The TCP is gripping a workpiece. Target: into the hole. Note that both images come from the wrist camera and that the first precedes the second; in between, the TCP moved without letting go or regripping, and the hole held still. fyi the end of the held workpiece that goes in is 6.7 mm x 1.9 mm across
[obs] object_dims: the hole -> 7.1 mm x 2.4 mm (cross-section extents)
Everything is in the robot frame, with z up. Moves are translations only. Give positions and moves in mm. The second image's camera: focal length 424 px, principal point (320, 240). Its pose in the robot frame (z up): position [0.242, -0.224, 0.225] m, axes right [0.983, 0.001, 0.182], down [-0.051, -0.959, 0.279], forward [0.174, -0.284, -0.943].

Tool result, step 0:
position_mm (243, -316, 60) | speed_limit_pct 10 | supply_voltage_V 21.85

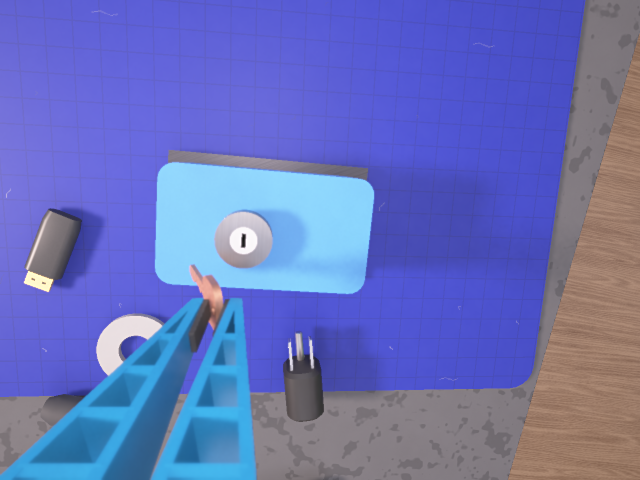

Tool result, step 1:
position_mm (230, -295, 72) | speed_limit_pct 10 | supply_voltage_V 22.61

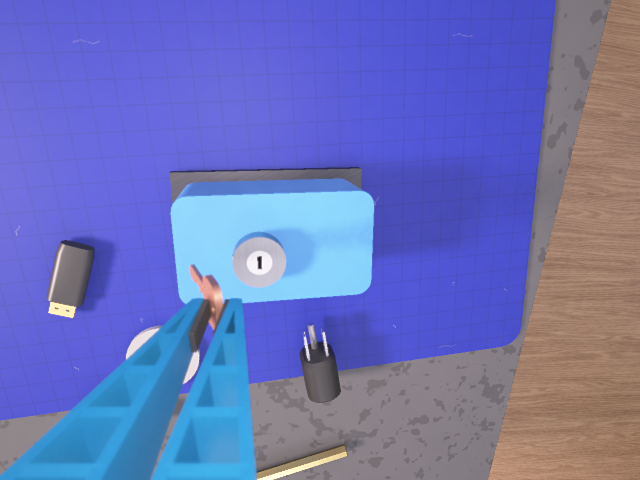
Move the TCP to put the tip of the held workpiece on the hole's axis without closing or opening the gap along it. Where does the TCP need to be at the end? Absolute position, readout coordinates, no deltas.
(262, -298, 72)
